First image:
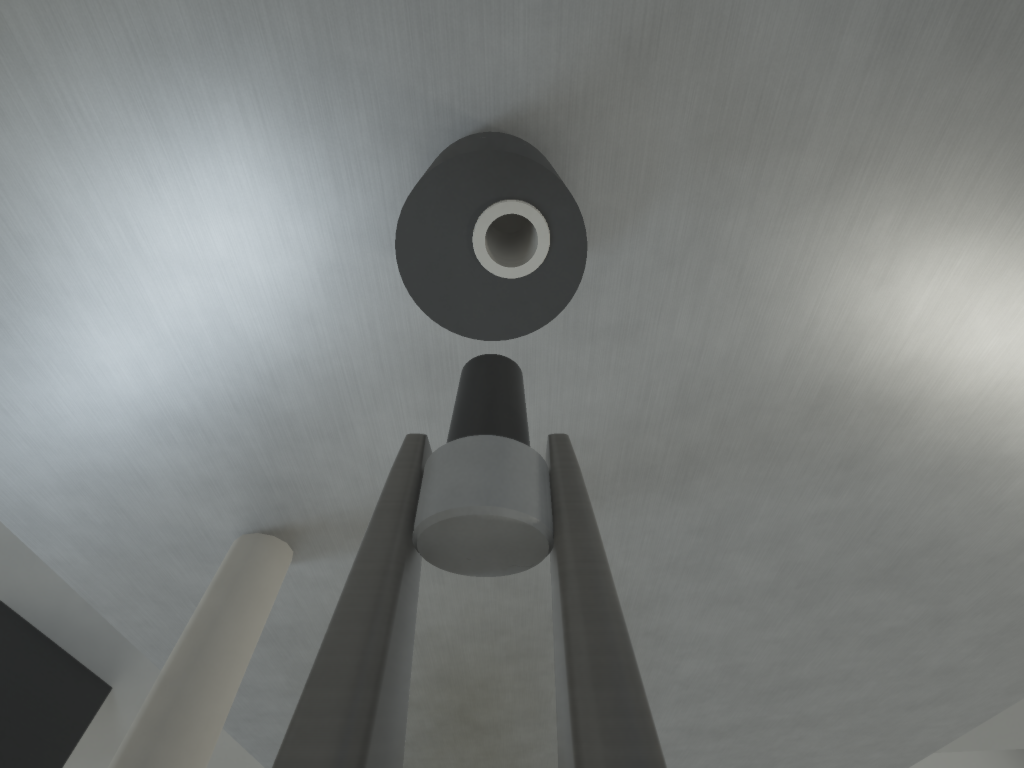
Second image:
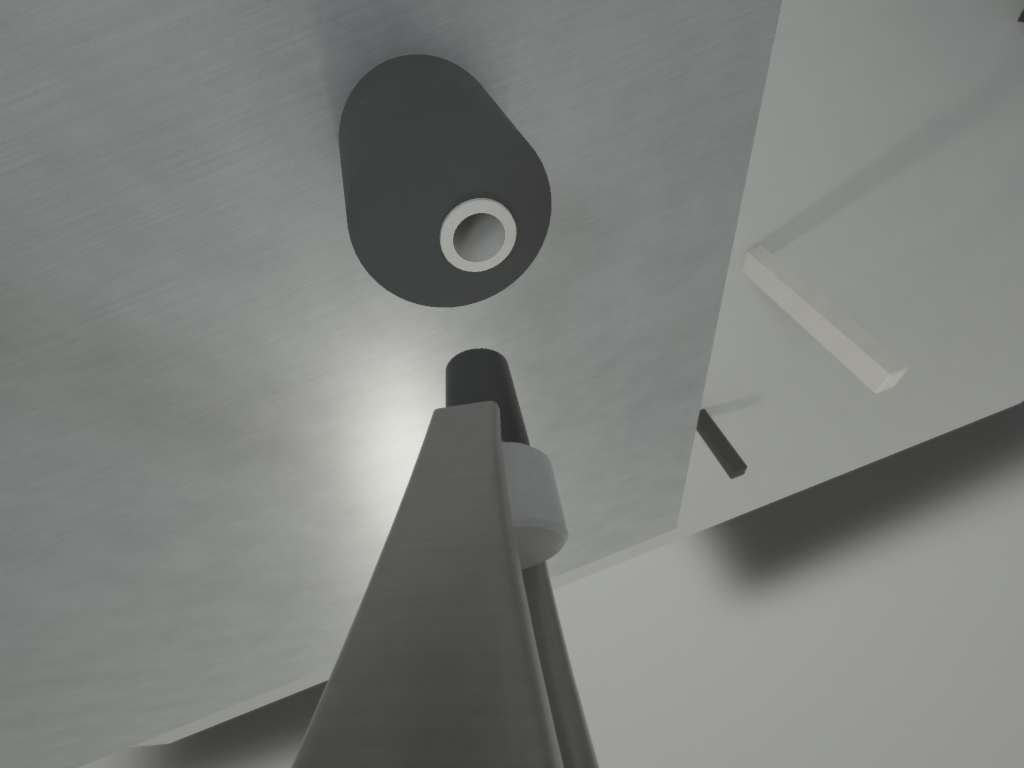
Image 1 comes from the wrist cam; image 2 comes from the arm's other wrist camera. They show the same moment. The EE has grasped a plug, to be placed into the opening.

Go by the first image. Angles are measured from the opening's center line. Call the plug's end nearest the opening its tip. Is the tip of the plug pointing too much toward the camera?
Yes
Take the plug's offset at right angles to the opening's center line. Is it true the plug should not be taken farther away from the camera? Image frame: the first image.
Yes
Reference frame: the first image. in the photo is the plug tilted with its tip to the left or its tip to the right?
right
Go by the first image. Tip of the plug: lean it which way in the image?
Left
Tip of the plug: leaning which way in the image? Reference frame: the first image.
Right
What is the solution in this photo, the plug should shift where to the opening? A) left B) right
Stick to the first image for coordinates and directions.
B
